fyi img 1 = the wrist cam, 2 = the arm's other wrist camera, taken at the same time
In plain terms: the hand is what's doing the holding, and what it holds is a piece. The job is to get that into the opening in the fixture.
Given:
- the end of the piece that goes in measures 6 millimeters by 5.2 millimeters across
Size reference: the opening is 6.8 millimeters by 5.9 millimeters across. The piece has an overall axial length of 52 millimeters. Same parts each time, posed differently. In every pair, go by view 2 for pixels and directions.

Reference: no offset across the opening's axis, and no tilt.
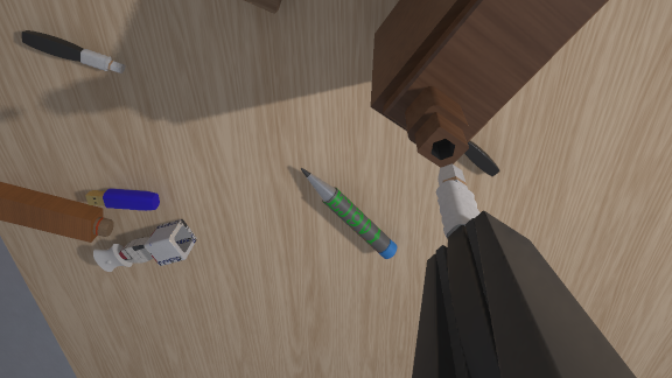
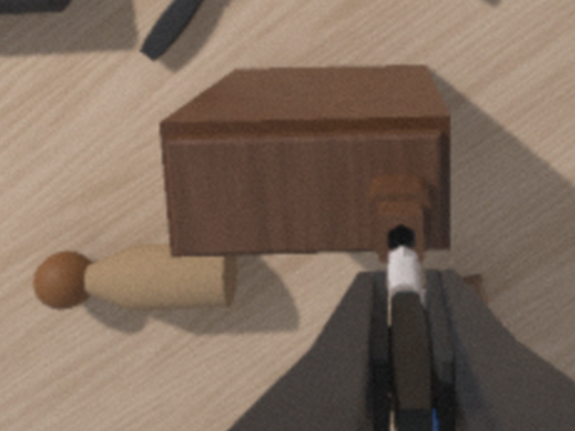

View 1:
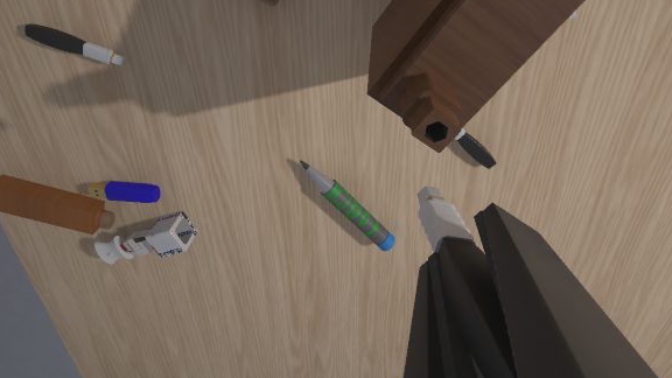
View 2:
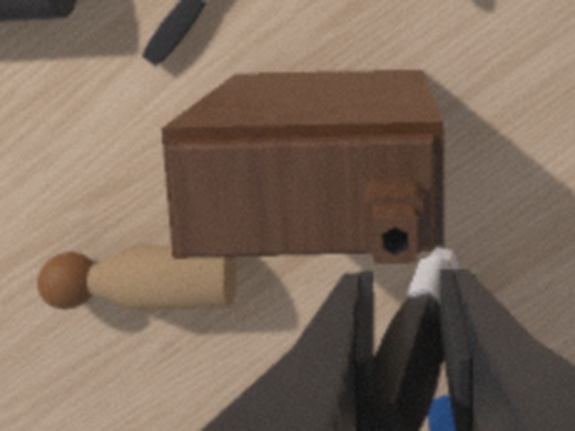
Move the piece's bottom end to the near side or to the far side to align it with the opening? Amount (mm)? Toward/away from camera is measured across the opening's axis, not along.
1 mm to the far side
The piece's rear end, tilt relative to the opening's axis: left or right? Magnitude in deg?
12° left
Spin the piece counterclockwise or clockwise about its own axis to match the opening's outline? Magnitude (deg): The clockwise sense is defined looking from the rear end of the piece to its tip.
21° clockwise
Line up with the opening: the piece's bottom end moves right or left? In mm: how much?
9 mm left
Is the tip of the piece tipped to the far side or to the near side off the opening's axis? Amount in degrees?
2° to the far side
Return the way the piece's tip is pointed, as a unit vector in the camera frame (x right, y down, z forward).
[0.19, -0.20, 0.96]
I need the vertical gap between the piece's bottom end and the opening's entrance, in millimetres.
17

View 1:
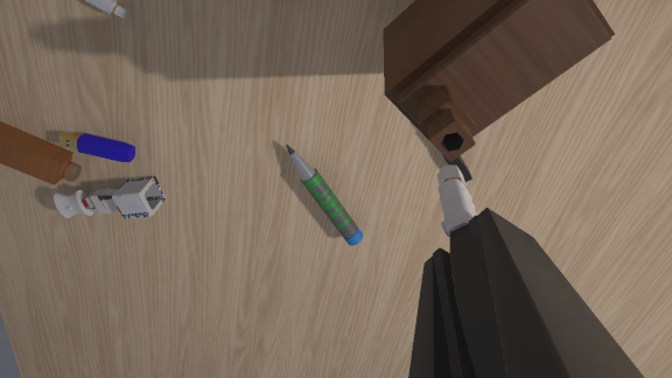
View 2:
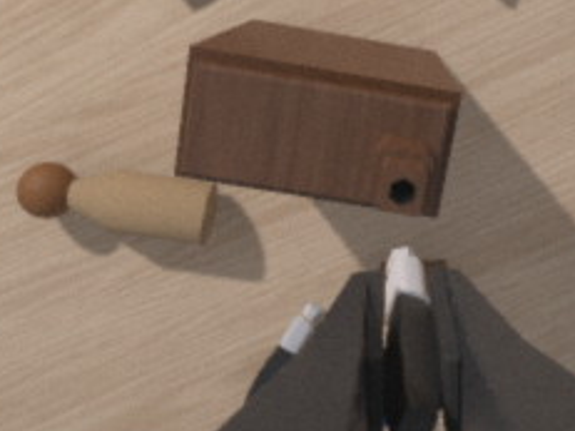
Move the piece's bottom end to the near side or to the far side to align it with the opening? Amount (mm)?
6 mm to the near side
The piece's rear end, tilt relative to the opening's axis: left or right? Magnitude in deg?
0°
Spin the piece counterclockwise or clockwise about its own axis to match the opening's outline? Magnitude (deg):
9° counterclockwise
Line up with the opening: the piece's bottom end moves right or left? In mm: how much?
1 mm right
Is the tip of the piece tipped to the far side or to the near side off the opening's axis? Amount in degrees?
0°
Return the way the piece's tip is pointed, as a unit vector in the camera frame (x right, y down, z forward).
[-0.03, -0.21, 0.98]
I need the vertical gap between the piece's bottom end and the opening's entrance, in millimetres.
23

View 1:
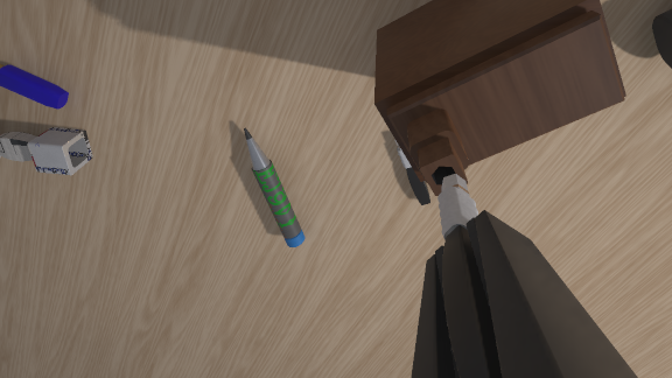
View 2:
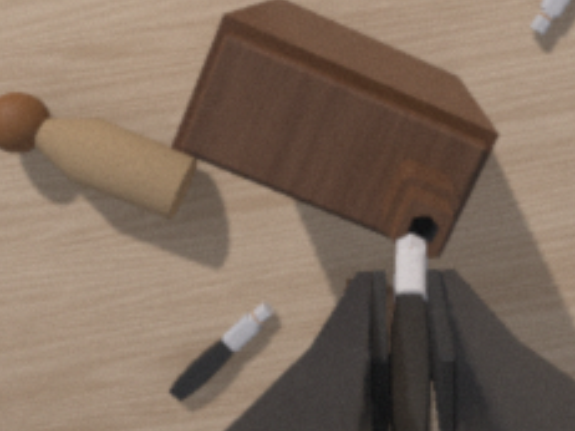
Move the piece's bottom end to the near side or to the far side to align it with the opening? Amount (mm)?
0 mm
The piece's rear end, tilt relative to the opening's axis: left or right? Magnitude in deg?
3° left
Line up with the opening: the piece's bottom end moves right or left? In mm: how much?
3 mm right
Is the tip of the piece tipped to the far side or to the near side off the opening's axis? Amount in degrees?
7° to the near side
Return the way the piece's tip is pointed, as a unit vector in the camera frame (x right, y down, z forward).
[0.02, -0.32, 0.95]
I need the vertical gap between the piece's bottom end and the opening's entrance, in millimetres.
7

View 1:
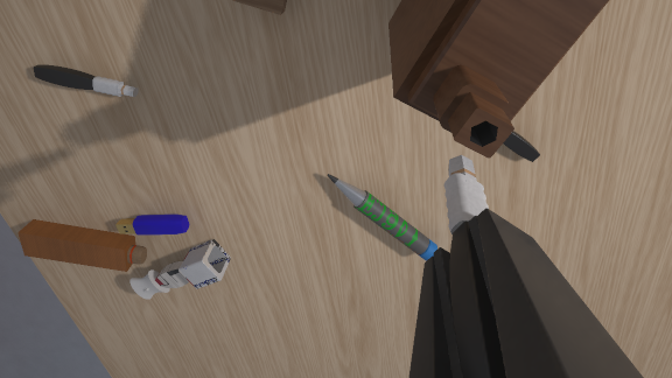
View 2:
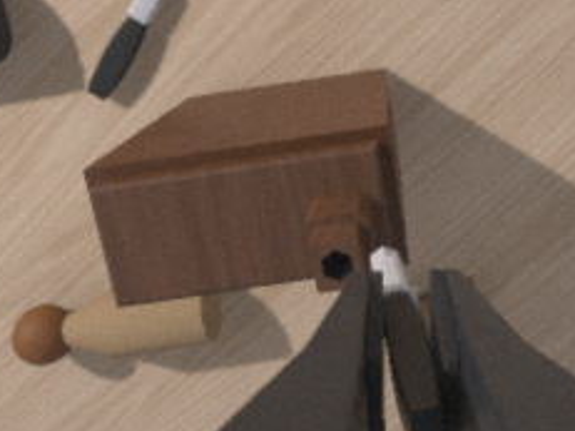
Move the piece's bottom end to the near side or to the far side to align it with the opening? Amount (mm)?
2 mm to the far side
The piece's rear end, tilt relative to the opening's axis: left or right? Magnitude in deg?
5° right
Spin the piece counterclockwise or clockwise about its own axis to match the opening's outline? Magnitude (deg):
1° counterclockwise
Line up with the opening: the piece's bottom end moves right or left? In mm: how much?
9 mm left
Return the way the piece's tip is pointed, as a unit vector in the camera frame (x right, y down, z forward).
[-0.12, -0.21, 0.97]
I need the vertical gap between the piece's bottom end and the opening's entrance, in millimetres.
0

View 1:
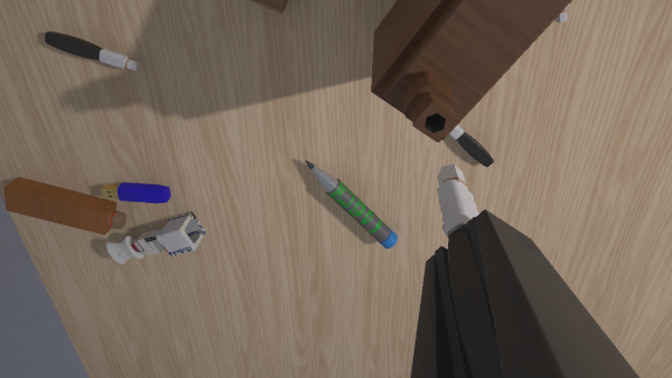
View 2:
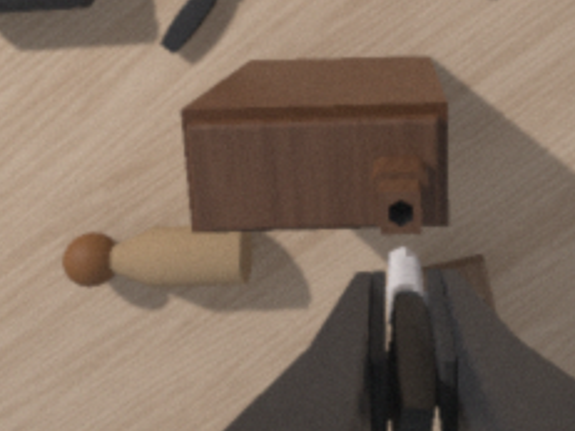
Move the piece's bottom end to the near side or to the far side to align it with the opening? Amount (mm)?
0 mm
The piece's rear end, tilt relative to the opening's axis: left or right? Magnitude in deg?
1° right
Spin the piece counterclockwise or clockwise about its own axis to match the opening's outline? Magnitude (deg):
9° counterclockwise
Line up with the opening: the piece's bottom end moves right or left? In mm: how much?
0 mm
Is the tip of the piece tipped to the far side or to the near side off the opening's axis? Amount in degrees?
1° to the far side
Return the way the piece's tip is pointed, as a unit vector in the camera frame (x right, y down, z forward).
[-0.03, -0.21, 0.98]
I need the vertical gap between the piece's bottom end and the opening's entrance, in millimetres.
27
